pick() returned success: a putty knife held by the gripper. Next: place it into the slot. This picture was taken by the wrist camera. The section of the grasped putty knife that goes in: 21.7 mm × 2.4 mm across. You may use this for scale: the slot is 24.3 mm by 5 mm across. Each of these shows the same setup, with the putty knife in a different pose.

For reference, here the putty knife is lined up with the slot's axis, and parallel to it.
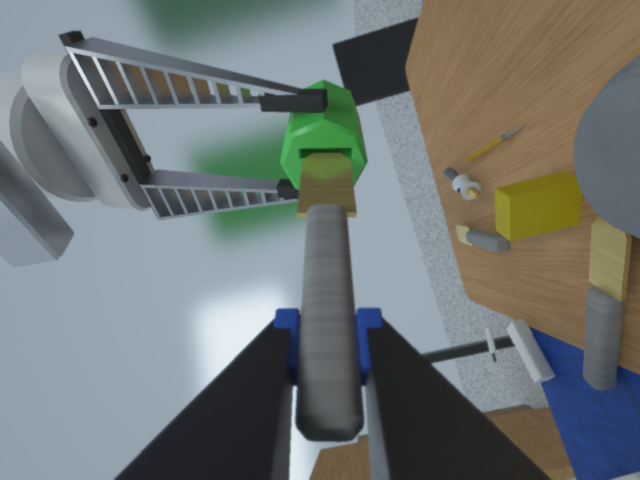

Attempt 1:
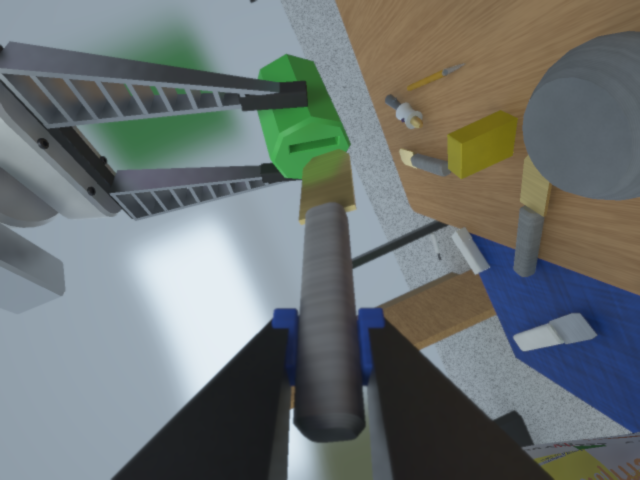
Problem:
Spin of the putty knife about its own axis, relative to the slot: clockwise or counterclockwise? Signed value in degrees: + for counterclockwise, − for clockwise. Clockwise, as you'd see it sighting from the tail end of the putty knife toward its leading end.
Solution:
19

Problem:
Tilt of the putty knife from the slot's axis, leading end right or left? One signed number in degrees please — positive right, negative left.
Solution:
11

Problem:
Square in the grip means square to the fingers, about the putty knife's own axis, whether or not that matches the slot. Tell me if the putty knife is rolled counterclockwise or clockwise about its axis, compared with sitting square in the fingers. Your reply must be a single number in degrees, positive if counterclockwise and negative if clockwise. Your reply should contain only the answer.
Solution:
19

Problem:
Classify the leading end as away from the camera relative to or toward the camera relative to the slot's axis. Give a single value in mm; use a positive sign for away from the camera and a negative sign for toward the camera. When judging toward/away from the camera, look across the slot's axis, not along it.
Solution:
-2.3

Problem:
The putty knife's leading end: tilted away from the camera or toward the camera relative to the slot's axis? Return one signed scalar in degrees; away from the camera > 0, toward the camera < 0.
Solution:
19
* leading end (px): [326, 154]
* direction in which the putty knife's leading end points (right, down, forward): [0.01, -0.69, 0.72]
